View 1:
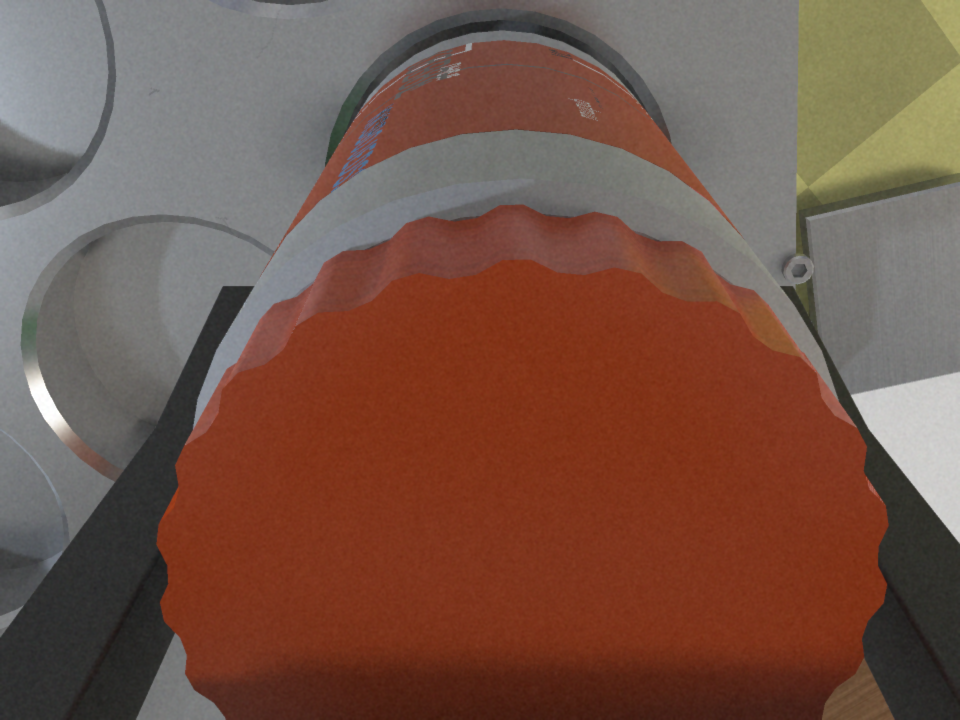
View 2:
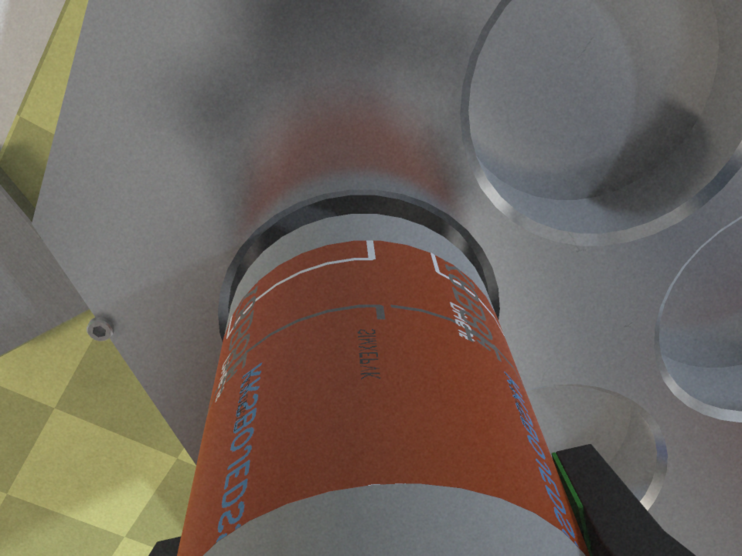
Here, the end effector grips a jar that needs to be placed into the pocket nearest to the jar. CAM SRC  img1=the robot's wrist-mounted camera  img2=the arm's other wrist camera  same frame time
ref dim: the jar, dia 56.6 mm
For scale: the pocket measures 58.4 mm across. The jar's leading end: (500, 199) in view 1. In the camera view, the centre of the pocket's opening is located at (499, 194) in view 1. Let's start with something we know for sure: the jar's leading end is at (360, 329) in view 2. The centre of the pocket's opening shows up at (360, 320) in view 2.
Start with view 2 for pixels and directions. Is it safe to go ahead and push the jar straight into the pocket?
Yes. It's lined up and straight, so guide it straight in.
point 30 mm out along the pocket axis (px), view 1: (502, 249)
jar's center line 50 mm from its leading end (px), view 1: (506, 309)
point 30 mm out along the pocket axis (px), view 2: (367, 405)
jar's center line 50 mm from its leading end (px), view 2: (374, 497)
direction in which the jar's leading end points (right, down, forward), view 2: [-0.06, -0.48, 0.87]
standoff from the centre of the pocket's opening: 3.4 mm
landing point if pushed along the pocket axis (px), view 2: (360, 321)
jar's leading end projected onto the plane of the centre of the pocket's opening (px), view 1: (500, 194)
